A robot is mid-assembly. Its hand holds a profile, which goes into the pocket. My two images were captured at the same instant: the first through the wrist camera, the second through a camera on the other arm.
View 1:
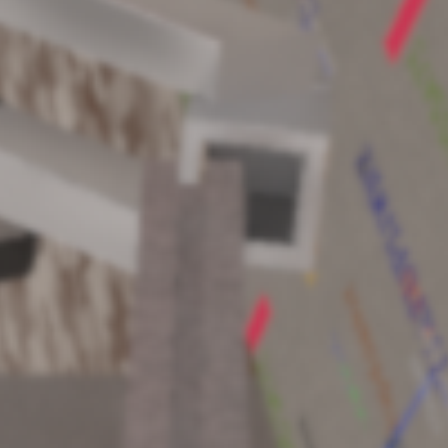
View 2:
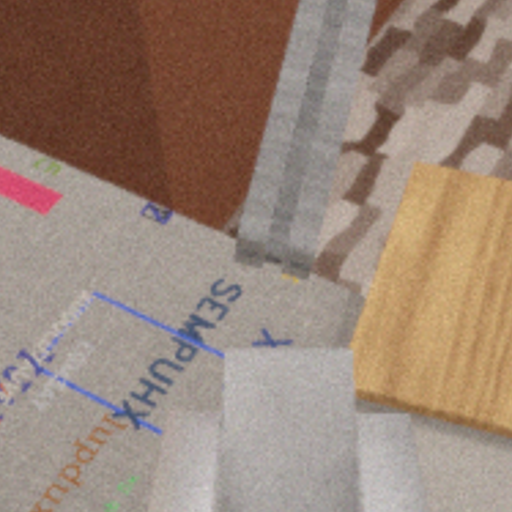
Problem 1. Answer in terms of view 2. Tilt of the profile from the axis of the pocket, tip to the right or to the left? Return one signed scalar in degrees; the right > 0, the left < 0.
-13
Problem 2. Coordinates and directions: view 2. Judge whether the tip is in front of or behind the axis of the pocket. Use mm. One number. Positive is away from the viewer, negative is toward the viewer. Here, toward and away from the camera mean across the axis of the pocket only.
-5.7
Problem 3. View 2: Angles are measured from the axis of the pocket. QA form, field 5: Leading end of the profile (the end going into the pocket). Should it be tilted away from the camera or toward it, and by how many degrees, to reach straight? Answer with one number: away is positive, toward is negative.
4°
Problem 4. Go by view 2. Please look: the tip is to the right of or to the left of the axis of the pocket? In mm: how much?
2.2 mm left
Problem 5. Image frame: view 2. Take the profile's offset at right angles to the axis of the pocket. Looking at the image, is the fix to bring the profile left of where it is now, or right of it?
The fix is to bring it right.
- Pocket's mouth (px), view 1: (250,197)
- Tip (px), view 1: (192,202)
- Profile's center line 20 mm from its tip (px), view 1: (189,306)
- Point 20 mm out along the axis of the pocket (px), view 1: (241,252)
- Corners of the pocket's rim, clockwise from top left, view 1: (207,145), (303,156), (292,248), (197,236)
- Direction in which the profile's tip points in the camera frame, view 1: [0.06, -0.46, 0.89]
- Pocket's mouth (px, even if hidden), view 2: (288,359)
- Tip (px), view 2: (273,259)
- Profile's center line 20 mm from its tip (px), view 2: (308,121)
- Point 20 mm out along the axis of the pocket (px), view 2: (290,211)
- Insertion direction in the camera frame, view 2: [-0.01, 0.95, -0.31]
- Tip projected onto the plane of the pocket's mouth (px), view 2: (272,350)
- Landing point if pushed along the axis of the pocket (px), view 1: (199,172)
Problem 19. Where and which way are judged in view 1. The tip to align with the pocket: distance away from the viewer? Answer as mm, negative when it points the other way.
1.6
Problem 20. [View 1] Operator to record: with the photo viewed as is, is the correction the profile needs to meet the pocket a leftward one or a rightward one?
Rightward
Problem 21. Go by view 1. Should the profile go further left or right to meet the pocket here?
right
